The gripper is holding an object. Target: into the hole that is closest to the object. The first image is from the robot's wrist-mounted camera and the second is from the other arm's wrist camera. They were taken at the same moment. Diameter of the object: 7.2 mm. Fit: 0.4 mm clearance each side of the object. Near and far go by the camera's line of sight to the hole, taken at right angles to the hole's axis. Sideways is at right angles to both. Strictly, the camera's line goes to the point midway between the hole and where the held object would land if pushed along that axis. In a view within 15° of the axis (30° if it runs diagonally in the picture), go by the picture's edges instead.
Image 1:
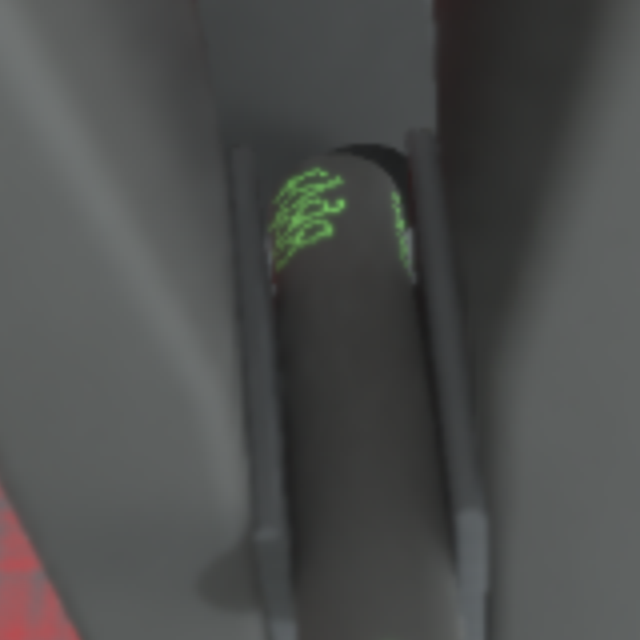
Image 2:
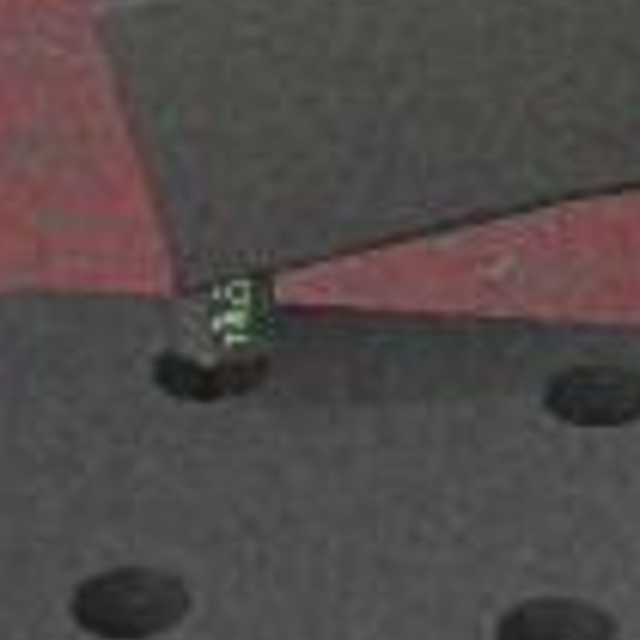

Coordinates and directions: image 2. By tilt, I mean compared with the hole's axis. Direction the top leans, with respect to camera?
Away from the camera.
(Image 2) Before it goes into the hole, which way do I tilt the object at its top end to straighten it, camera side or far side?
Camera side
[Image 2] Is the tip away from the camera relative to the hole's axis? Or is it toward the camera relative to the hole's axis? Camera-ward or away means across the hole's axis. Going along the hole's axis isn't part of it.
Away
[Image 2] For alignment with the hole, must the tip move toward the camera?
Yes
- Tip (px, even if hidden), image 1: (333, 203)
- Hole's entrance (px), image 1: (353, 202)
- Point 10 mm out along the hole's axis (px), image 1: (405, 312)
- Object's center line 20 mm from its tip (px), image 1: (357, 426)
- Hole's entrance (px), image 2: (208, 369)
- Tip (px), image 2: (220, 350)
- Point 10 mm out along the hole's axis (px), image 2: (202, 247)
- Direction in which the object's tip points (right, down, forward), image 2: [-0.06, 0.93, 0.36]
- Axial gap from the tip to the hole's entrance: 0.7 mm
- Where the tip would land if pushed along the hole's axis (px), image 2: (220, 359)
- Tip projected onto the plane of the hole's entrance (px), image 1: (330, 195)
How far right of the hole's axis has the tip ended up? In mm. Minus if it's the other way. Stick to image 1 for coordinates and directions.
-1.0
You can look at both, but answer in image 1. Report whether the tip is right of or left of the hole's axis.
Left
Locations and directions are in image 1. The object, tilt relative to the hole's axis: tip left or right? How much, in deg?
10 degrees right
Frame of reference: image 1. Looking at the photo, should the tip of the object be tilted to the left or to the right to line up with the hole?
To the left.
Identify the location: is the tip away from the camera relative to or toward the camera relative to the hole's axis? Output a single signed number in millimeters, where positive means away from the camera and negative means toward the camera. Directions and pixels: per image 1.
-1.1
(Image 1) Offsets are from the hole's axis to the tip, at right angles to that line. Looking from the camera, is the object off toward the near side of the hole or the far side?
Near side
